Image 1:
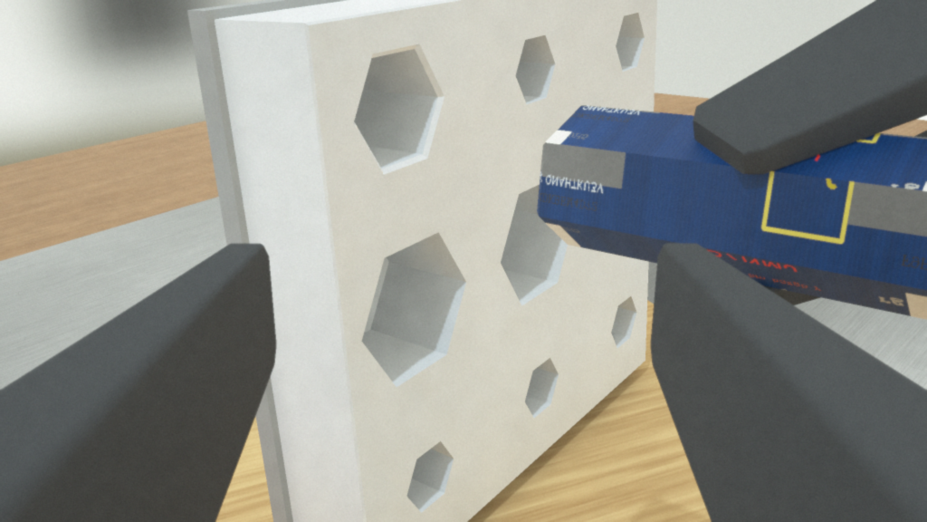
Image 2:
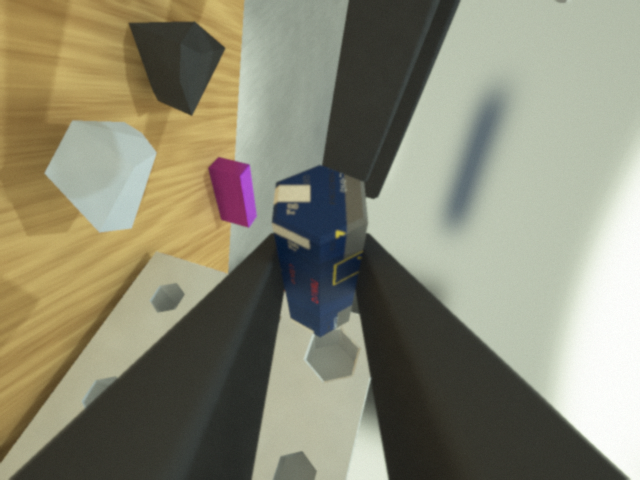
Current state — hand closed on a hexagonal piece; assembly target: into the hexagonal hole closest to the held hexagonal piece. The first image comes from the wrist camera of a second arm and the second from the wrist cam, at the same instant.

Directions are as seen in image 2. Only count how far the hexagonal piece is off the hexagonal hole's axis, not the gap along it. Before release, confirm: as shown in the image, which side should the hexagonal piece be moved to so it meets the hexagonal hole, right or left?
Right
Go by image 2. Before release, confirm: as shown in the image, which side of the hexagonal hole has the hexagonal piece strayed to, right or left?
Left
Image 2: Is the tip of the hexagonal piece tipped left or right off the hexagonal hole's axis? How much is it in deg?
0°
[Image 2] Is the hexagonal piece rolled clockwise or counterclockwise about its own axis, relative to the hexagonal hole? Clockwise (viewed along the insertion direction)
Counterclockwise
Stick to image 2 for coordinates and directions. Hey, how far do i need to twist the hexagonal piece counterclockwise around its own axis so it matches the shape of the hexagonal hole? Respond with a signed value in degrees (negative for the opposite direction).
-19
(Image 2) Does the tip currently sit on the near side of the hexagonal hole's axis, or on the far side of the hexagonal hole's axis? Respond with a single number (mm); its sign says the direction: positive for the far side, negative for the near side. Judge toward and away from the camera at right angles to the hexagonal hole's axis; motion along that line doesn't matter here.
5.7
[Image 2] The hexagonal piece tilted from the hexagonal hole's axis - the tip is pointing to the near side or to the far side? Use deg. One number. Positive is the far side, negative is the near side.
0
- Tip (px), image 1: [569, 175]
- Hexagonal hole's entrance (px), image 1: [401, 109]
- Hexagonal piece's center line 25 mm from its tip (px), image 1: [695, 194]
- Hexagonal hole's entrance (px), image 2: [332, 353]
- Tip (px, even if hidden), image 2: [320, 306]
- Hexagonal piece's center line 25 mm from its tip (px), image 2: [320, 277]
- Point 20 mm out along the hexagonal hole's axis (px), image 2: [333, 340]
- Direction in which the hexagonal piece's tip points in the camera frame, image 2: [0.00, 0.57, 0.82]
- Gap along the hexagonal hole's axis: 44.6 mm
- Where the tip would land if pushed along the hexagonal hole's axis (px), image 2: [320, 341]
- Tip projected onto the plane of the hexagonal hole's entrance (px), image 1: [393, 148]
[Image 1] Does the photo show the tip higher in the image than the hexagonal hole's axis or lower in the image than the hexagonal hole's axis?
Lower
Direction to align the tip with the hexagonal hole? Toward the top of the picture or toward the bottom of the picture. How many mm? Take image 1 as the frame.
8.7 mm up
